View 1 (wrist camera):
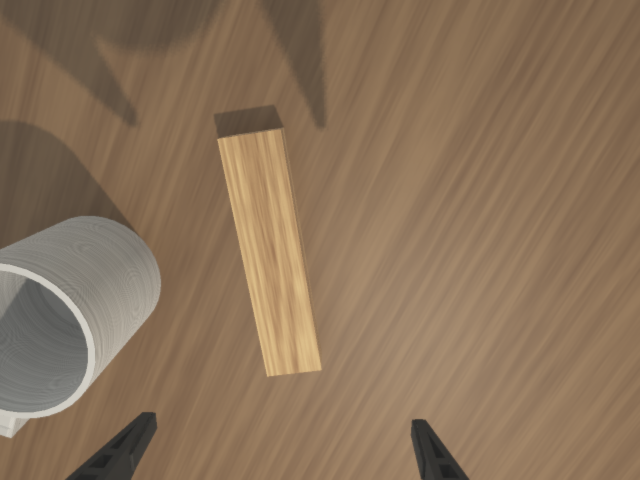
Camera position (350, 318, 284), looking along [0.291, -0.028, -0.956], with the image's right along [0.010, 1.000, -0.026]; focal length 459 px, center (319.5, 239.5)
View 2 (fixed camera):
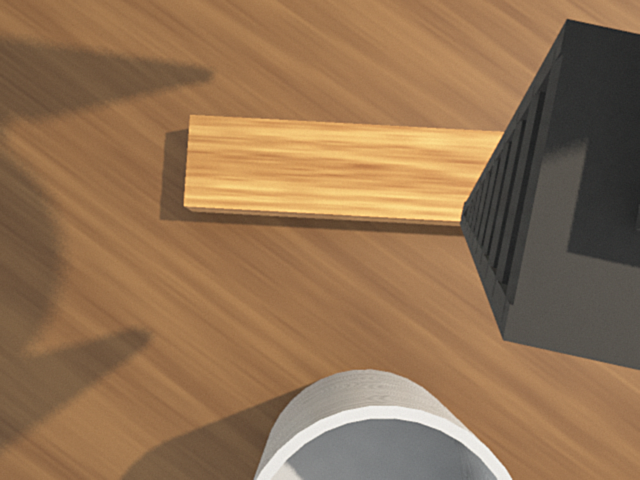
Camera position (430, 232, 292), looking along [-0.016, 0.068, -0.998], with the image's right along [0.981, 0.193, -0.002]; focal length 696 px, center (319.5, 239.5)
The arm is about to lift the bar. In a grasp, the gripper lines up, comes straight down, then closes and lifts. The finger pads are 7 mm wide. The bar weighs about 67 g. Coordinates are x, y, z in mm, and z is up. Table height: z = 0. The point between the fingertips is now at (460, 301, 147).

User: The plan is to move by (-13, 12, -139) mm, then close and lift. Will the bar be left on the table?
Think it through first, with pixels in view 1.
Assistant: Open fingertips: (253, 258) and (395, 261)
Their height above the table: 8 mm
Way in: a finger hits the bar at (249, 260).
Answer: Yes
